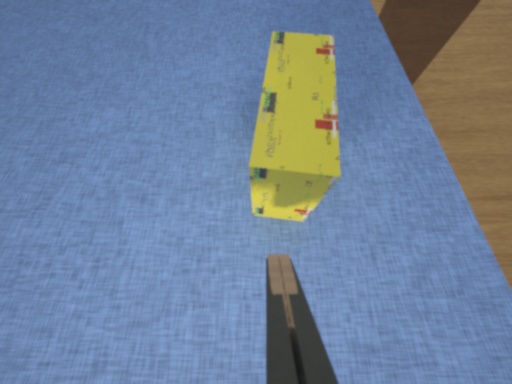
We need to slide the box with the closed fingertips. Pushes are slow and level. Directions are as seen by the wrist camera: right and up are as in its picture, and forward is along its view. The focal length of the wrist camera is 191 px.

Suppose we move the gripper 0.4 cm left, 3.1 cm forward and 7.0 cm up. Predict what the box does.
It slides, and turns clockwise by about 10° (seen from above).
